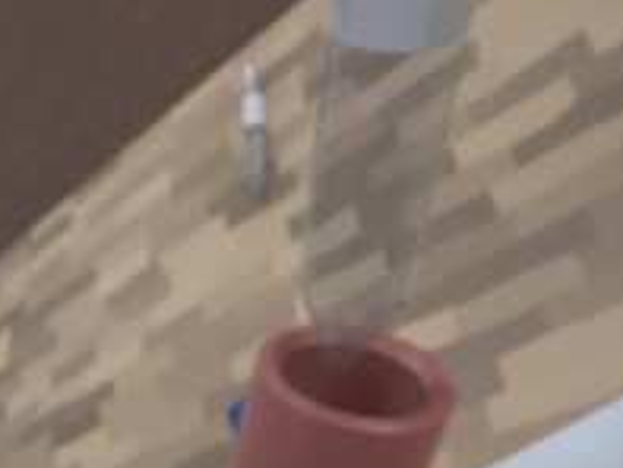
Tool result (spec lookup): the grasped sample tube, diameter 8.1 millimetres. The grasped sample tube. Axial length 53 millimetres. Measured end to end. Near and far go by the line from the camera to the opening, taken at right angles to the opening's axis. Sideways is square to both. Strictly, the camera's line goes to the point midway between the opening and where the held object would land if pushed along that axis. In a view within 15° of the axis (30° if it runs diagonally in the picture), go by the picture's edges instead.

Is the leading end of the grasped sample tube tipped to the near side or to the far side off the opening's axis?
Far side
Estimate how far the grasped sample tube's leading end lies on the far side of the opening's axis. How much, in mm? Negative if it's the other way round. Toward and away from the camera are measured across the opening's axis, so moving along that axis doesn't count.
0.3
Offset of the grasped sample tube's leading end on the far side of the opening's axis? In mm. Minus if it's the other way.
0.3
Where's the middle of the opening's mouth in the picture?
x=355, y=369
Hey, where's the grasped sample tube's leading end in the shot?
x=340, y=361
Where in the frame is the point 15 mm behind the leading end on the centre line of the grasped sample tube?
x=369, y=191
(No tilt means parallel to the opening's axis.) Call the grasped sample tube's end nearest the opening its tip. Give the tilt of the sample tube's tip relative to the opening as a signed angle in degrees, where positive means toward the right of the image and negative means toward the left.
+5°
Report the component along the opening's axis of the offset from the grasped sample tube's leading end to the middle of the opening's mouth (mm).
0.3
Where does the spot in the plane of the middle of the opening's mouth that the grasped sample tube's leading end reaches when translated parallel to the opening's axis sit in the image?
x=339, y=364
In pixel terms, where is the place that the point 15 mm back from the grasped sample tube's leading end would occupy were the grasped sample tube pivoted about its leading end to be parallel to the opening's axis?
x=392, y=183
